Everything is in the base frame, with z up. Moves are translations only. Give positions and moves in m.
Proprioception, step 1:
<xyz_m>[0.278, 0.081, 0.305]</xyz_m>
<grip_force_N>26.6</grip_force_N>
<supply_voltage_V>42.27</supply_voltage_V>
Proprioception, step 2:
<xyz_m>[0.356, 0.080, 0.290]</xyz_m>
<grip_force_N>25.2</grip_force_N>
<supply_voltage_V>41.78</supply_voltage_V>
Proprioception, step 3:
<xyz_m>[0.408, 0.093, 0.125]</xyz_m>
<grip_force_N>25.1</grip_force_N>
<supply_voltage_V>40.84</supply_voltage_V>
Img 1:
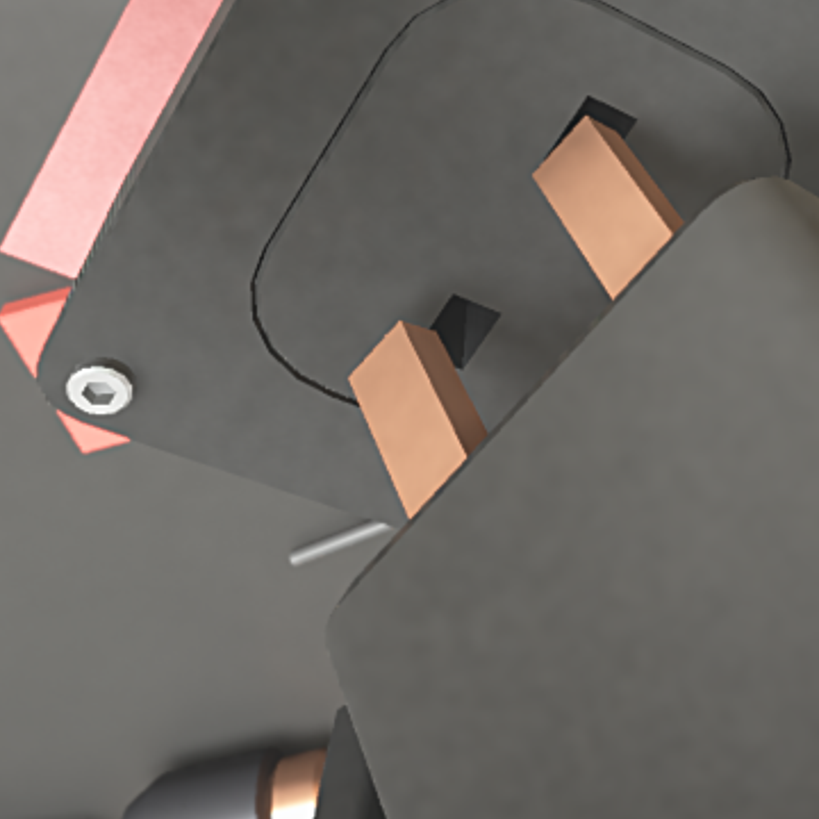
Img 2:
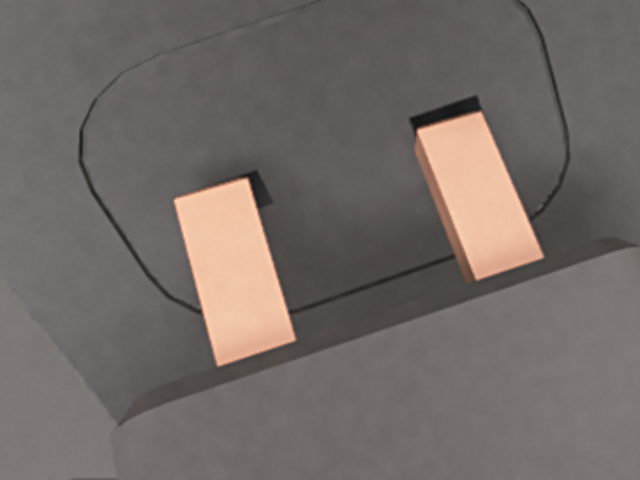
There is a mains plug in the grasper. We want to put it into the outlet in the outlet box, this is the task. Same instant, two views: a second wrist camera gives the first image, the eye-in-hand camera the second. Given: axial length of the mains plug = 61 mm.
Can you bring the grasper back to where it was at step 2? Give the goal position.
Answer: [0.356, 0.080, 0.290]
